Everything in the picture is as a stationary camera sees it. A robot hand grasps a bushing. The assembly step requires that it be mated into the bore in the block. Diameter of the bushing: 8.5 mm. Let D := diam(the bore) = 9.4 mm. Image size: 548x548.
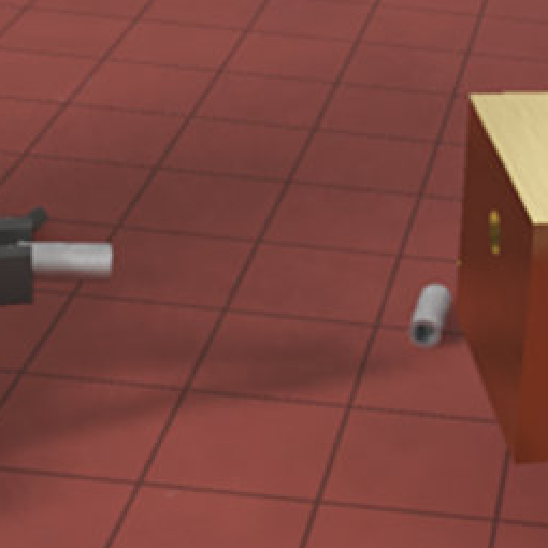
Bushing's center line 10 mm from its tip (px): (63, 262)
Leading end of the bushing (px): (109, 263)
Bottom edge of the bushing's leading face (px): (108, 282)
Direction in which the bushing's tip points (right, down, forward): [0.94, 0.05, 0.33]
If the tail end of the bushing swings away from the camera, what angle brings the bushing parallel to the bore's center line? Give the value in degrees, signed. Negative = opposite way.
3
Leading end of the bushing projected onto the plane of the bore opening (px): (456, 247)
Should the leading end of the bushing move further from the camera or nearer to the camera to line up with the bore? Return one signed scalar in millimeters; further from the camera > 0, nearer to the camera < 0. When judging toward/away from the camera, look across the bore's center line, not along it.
-43.4
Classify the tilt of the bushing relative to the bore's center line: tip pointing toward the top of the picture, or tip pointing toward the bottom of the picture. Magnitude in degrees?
4 degrees down
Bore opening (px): (494, 232)
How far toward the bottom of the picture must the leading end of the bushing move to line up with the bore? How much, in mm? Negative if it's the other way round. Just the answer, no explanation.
-3.2
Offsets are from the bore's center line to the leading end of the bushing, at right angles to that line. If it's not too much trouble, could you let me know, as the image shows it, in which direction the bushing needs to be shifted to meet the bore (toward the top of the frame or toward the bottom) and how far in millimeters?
Toward the top of the frame, 3.2 mm
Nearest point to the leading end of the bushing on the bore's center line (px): (113, 248)
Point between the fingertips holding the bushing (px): (32, 260)
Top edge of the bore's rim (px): (493, 210)
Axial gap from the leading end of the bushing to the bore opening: 80.3 mm
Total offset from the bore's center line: 43.6 mm
